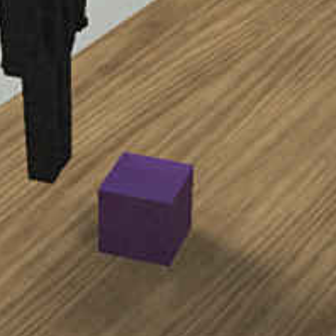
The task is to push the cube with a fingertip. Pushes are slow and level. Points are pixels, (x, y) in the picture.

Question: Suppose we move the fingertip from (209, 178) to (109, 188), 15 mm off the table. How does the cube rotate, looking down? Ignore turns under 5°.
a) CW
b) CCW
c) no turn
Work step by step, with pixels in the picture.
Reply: In the picture, it goes mostly left.
The center of mass is at (146, 208).
The push's line passes above the center of mass.
Pushing left, above the center of mass, turns it counterclockwise.
Answer: b
